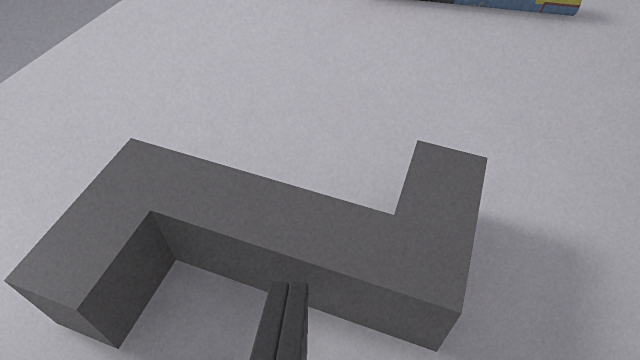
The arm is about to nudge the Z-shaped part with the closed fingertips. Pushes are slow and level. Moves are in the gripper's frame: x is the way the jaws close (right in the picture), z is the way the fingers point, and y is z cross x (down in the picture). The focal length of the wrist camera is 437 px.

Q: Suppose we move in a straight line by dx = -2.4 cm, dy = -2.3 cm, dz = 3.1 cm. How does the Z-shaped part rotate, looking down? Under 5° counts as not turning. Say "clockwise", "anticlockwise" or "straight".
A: clockwise

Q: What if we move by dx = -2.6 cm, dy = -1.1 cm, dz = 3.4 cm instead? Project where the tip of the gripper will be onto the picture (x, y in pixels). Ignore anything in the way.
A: (226, 238)
